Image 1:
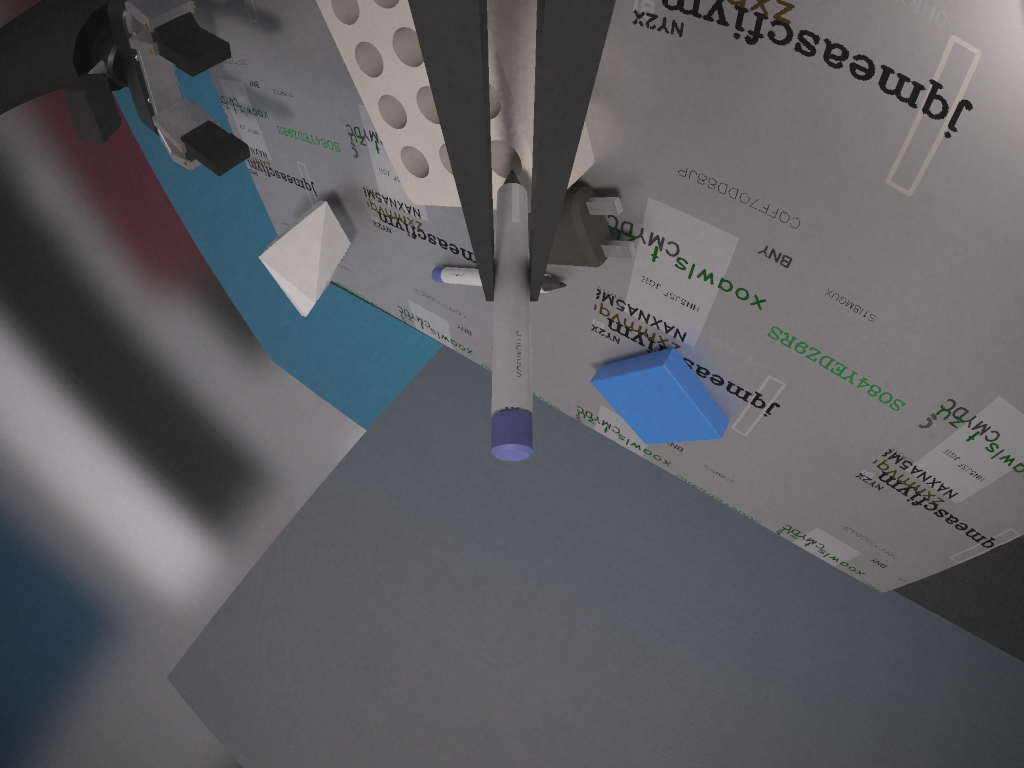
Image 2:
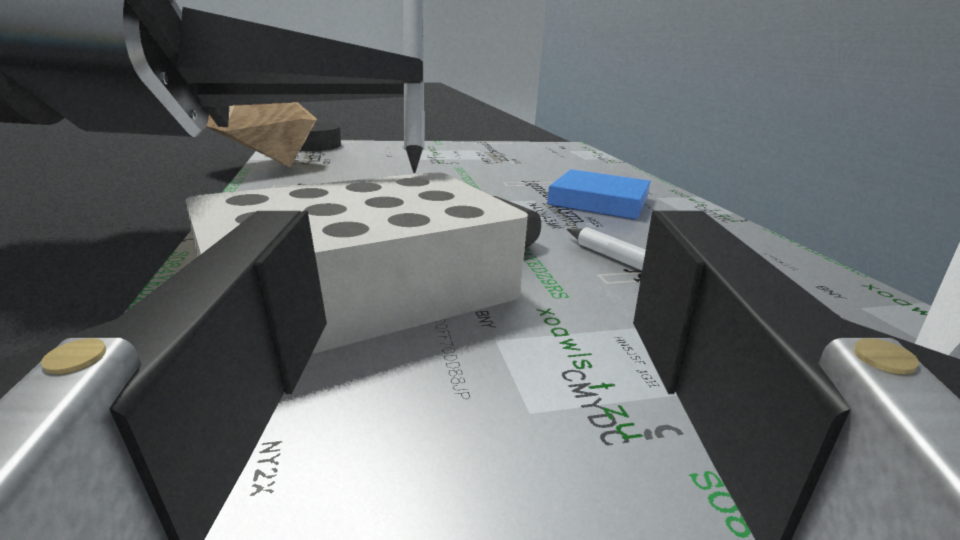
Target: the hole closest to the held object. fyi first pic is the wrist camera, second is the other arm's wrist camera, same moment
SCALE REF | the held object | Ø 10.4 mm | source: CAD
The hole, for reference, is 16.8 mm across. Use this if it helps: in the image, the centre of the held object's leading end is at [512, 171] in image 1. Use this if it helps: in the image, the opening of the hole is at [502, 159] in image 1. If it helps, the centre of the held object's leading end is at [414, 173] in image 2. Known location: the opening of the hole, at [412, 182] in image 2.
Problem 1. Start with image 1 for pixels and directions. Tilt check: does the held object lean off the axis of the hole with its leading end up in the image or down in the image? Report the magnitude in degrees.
Up, 28°
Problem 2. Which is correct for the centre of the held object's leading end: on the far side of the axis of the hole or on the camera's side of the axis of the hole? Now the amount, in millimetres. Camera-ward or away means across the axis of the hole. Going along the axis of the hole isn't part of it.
Camera's side, 3 mm
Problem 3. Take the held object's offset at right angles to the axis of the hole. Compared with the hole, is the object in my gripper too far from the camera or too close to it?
It's too close to the camera.
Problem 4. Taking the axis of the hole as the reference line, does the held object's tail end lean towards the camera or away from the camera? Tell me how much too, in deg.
Towards, 21°
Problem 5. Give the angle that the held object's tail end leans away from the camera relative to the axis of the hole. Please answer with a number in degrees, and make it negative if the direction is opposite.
-21
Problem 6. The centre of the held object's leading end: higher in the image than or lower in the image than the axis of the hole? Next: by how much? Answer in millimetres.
Lower, 5 mm
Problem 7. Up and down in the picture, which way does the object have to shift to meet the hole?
Up
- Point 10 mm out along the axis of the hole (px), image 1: [486, 172]
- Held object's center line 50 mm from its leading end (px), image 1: [512, 273]
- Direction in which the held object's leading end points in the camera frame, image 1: [0.00, -0.88, 0.47]
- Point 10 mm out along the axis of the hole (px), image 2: [412, 161]
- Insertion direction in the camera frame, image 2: [-0.05, 0.91, 0.42]
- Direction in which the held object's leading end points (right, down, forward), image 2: [0.03, 0.99, -0.16]
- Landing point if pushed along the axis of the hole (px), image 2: [414, 178]
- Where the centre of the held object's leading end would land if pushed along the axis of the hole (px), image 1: [516, 167]
